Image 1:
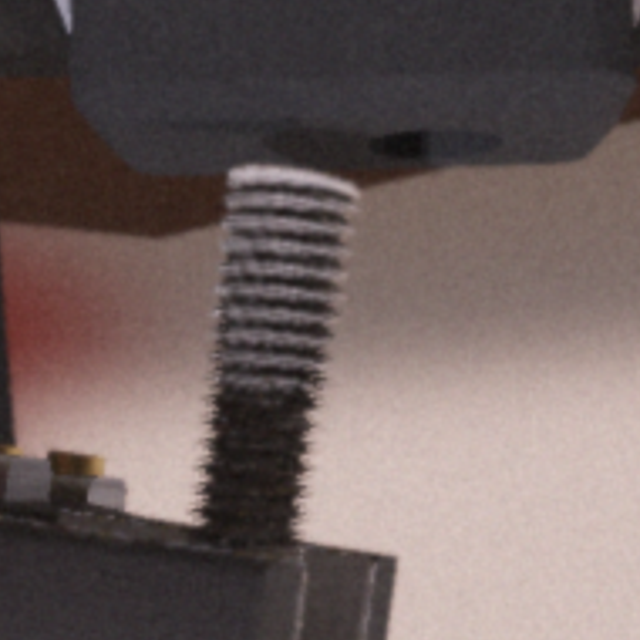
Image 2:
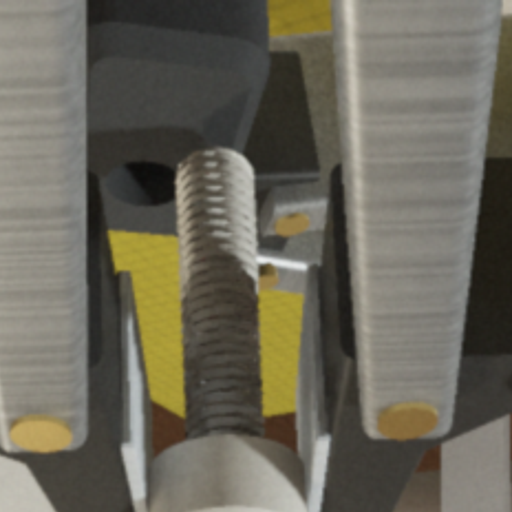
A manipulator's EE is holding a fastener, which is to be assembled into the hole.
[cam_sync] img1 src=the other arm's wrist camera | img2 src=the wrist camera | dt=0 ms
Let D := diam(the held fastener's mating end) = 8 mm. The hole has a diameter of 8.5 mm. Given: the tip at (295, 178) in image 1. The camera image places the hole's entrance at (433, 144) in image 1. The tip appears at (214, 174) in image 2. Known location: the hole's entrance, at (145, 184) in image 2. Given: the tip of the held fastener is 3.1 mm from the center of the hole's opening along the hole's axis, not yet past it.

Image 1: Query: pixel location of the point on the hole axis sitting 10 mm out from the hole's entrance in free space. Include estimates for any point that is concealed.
(437, 307)
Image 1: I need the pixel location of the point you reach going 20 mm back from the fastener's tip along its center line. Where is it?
(247, 520)
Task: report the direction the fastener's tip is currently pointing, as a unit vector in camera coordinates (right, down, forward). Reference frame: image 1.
[0.14, -0.99, 0.00]
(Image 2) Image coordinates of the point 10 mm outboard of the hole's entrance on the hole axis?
(147, 276)
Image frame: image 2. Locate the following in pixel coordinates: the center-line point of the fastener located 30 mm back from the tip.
(225, 447)
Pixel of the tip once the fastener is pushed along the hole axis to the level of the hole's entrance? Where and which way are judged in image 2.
(213, 144)
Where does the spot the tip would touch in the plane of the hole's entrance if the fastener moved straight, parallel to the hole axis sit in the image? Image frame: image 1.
(294, 126)
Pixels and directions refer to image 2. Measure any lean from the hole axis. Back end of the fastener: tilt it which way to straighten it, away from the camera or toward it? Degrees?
Away from the camera, 9°
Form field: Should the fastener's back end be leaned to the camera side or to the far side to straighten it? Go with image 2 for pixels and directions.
The back end should be leaned 9° to the far side.
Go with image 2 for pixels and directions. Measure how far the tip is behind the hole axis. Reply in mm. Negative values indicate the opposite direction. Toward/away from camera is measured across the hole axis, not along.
-7.1
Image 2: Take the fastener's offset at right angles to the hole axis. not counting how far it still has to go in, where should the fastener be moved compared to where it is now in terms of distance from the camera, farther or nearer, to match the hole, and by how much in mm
farther, 7.1 mm
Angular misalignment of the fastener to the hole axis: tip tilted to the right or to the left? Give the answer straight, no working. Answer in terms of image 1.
right
